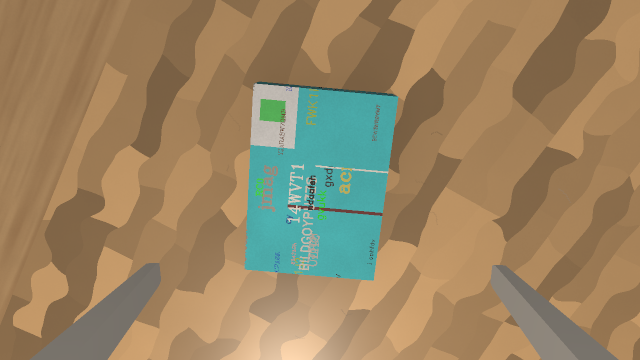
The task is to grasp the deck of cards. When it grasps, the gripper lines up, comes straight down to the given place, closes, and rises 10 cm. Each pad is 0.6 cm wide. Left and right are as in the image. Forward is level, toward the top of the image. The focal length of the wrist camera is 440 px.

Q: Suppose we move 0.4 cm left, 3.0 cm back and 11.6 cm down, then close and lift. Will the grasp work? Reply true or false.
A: true

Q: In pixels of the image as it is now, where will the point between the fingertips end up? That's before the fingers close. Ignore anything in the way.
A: (318, 219)

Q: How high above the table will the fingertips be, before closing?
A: 1.5 cm

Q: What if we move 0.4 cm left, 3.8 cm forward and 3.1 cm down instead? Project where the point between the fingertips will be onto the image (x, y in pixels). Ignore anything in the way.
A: (309, 93)
